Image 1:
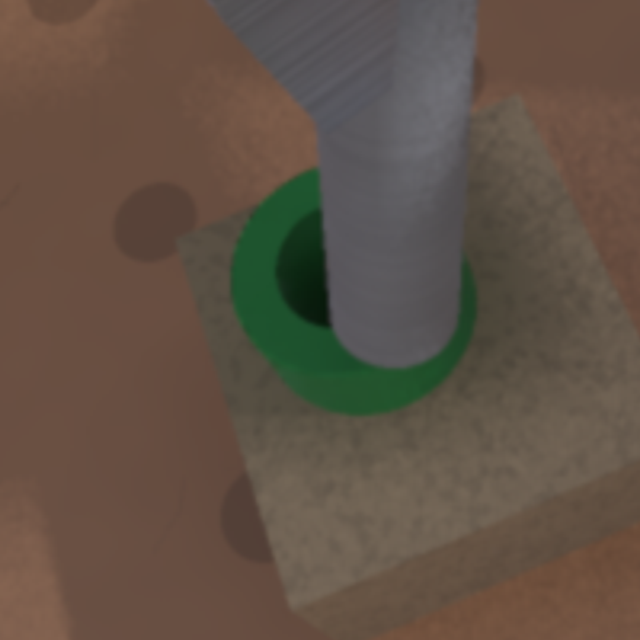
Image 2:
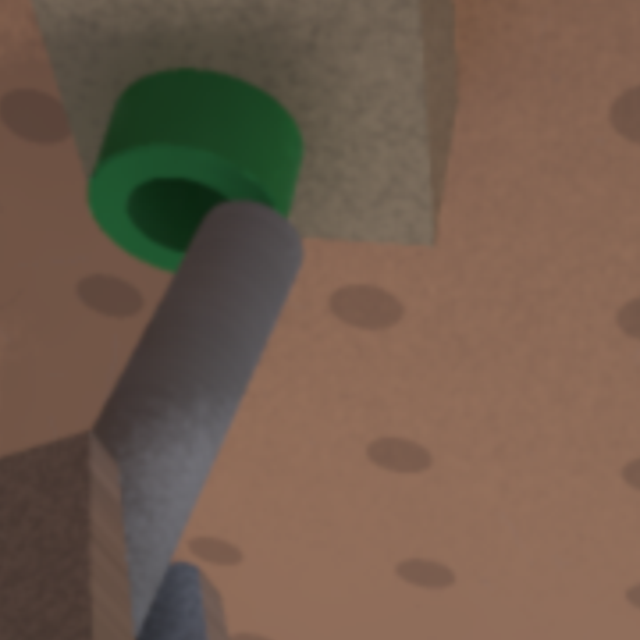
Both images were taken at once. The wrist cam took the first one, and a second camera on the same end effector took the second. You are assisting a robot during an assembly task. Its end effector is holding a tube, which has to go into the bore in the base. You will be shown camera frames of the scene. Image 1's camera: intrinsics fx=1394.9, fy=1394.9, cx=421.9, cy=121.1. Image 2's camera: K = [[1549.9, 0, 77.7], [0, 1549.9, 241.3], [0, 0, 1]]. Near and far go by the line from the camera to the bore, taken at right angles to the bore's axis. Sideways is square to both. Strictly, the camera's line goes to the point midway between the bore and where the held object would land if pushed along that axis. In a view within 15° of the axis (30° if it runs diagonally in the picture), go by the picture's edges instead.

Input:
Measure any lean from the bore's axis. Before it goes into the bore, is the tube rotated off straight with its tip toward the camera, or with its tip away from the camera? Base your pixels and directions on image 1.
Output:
It's rotated with its tip toward the camera.
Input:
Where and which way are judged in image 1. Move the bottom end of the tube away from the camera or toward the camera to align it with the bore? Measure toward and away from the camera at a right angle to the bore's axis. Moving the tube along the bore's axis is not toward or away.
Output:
Away
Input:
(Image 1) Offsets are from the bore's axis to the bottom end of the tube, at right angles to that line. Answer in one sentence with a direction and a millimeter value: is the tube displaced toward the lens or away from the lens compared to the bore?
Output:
It is displaced 9 mm toward the lens.
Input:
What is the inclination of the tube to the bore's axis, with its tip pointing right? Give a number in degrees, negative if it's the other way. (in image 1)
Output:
-13.5
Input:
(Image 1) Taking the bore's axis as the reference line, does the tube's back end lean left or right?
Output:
Right
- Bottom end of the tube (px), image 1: (394, 310)
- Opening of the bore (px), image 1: (342, 263)
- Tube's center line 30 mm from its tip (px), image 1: (392, 97)
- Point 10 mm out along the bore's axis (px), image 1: (317, 219)
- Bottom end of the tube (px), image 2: (251, 244)
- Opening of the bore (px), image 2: (183, 216)
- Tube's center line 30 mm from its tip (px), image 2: (155, 441)
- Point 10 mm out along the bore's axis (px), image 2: (163, 287)
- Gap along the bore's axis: 6 mm
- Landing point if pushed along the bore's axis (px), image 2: (262, 202)
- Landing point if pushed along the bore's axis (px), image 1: (406, 333)
